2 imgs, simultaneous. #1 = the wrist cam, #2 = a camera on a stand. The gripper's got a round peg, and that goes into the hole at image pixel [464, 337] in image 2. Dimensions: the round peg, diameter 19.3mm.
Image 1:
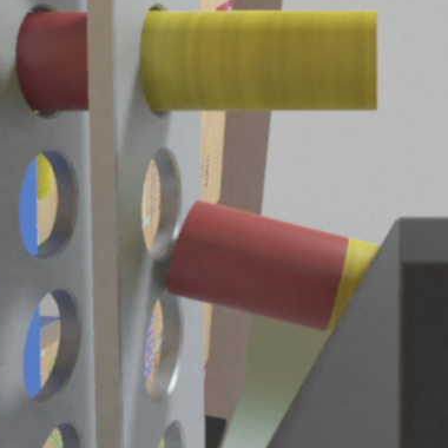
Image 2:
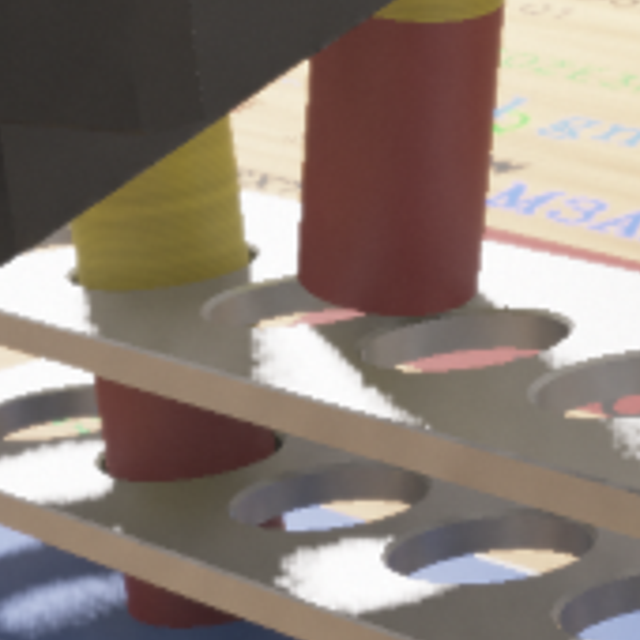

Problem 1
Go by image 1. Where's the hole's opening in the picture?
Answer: [166, 344]
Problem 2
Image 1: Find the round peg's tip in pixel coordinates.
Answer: [185, 246]
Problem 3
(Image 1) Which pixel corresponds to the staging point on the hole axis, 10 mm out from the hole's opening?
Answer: [216, 344]
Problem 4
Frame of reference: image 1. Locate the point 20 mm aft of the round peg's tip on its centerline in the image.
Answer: [280, 269]
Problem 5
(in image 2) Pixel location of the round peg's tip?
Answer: [387, 276]
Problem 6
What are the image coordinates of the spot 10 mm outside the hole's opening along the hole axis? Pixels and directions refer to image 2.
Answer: [453, 240]
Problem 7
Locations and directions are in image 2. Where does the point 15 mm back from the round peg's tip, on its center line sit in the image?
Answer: [398, 143]
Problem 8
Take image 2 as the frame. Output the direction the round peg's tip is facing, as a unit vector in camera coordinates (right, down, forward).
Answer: [-0.09, 0.89, 0.45]
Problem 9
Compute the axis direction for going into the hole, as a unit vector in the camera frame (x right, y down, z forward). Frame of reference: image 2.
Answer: [0.10, 0.95, 0.29]
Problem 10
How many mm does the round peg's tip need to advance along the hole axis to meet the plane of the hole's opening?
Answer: 2.6 mm
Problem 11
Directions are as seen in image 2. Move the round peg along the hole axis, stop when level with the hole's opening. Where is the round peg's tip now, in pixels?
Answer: [390, 300]
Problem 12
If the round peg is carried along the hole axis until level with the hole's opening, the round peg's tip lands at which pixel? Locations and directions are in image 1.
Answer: [172, 246]
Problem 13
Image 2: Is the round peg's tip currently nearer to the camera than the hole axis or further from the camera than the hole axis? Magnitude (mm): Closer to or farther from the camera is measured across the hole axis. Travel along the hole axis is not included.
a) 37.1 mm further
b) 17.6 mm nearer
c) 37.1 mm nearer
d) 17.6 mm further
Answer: d
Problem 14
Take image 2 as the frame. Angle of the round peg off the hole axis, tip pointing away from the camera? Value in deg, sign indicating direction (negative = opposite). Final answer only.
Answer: +11
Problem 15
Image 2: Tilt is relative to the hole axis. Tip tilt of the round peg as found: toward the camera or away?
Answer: As found, the tip is tilted 11° away from the camera.
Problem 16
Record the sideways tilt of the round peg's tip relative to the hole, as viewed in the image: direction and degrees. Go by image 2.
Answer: Left, 10°
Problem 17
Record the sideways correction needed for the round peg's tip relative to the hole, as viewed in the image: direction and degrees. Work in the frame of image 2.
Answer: Right, 10°
